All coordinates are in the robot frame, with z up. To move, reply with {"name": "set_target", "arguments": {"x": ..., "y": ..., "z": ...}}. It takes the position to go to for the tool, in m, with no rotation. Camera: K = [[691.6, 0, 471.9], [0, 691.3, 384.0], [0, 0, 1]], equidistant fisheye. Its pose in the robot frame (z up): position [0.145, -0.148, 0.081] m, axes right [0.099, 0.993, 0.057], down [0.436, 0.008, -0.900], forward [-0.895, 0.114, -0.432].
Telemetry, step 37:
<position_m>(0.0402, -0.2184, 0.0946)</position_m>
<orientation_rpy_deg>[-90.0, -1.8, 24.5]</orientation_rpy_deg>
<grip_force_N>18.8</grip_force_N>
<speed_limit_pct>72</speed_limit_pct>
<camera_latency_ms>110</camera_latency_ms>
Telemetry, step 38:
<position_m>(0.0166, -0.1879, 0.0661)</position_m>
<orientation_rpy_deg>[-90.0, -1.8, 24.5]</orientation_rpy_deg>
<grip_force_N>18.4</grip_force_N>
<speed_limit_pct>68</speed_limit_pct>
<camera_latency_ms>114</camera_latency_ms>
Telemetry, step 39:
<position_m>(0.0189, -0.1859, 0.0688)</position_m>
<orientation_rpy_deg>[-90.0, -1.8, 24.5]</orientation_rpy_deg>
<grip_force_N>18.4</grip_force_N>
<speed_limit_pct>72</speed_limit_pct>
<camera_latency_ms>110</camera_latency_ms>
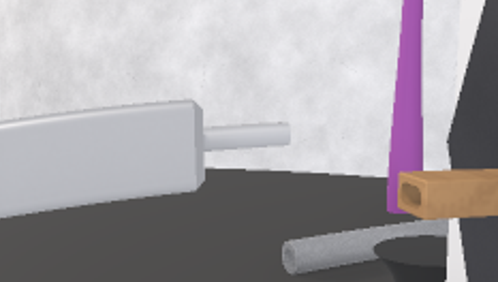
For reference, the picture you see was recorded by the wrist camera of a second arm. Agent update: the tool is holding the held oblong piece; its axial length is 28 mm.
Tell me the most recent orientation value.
[-90.0, -1.8, 24.5]
